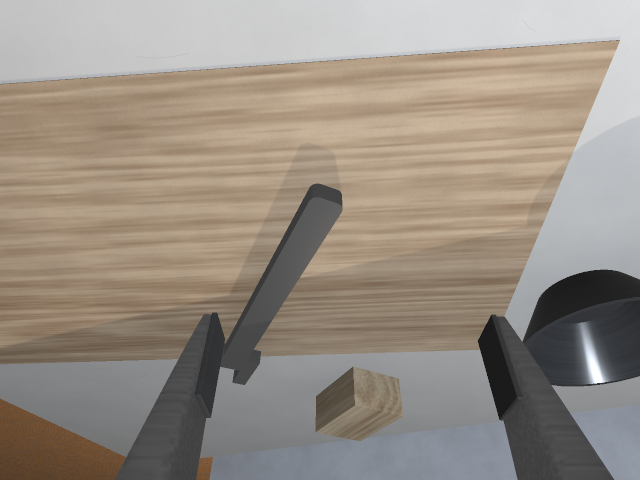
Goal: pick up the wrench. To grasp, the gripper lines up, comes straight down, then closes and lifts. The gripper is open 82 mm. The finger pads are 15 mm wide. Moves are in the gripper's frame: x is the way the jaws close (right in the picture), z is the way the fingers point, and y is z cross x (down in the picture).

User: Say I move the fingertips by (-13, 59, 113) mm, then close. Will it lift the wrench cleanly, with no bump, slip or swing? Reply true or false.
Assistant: false

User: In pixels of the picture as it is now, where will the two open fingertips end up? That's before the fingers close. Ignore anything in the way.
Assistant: (247, 215) and (385, 216)

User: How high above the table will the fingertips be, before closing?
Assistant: 8 mm

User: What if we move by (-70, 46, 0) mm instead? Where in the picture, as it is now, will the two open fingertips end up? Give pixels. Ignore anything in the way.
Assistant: (61, 387) and (271, 389)

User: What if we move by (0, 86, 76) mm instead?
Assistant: (267, 293) and (408, 294)
